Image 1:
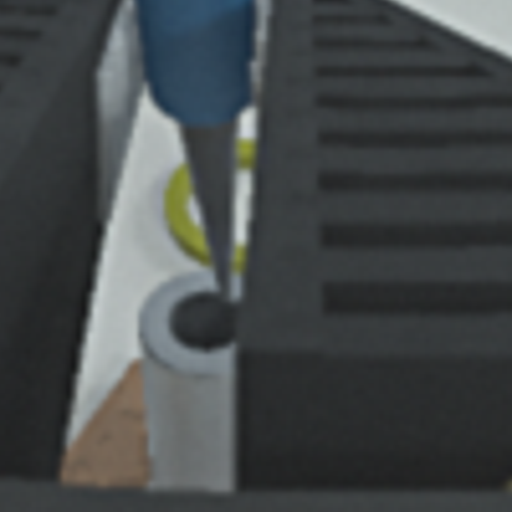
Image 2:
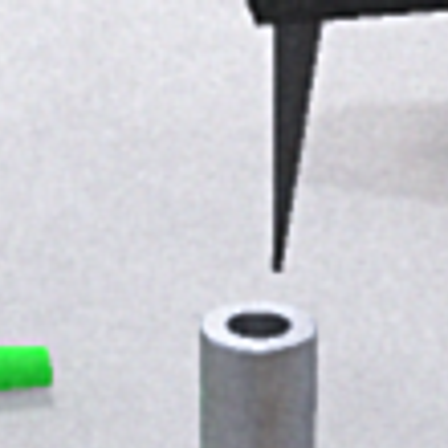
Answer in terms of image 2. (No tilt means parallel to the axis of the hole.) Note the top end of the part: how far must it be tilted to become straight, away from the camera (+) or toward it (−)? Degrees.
3°

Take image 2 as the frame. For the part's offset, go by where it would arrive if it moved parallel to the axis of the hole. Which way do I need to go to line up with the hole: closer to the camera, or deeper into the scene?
Closer to the camera.

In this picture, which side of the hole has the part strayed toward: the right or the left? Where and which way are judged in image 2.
It has strayed toward the right.

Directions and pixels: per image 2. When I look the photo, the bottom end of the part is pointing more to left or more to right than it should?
left

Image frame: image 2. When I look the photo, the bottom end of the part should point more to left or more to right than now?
right
